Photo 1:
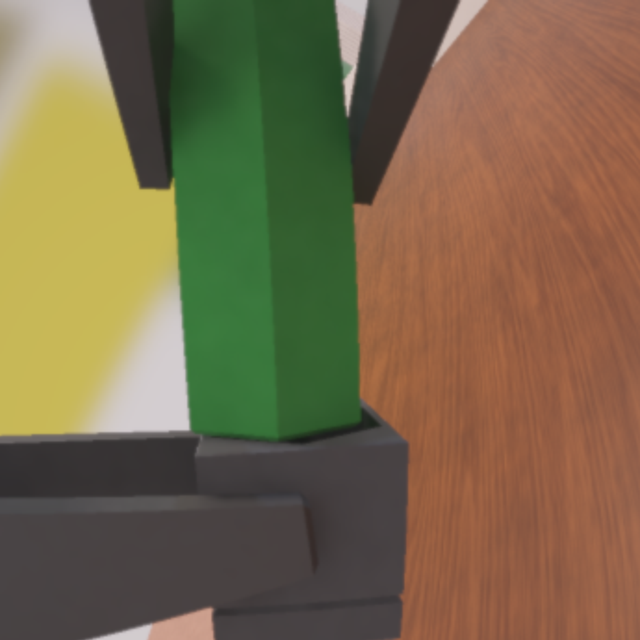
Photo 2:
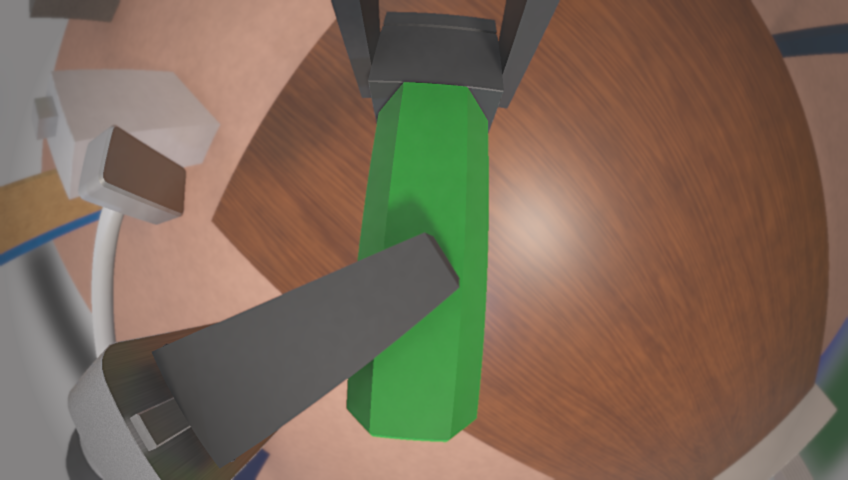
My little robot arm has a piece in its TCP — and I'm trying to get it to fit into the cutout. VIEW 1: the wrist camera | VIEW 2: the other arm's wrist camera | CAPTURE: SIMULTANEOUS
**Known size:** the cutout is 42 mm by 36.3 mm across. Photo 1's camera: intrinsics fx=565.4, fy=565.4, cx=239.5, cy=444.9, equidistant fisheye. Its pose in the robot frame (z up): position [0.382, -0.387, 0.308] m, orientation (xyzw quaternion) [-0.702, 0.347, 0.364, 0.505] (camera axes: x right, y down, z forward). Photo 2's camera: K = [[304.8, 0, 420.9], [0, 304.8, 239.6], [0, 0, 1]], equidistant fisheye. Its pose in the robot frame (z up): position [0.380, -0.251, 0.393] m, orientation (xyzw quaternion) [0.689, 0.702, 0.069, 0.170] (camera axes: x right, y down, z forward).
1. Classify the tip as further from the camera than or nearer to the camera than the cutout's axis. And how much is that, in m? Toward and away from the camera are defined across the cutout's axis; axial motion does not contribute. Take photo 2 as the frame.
0.0046 m nearer

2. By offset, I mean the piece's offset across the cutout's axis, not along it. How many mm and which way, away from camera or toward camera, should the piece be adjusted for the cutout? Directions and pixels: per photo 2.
4.6 mm away from the camera.

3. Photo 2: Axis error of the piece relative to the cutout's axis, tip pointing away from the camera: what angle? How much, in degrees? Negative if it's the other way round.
-1

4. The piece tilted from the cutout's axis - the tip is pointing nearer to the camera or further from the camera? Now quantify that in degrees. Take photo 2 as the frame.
1° nearer

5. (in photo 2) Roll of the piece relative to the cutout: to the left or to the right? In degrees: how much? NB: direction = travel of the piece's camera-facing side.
0°
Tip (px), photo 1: x=273, y=420
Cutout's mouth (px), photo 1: x=293, y=420
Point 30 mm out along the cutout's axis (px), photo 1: x=285, y=287
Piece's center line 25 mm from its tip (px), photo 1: x=268, y=309
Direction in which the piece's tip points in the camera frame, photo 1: [0.05, 0.96, 0.26]
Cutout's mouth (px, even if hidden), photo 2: x=433, y=119
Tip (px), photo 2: x=433, y=113
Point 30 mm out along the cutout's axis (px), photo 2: x=428, y=187
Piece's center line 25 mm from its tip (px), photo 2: x=429, y=170
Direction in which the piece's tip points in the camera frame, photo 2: [0.07, -0.97, 0.23]
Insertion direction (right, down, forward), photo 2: [0.08, -0.97, 0.24]
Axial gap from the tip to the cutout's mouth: 0.0005 m
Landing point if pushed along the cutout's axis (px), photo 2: x=433, y=112
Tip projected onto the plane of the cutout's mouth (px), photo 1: x=273, y=422
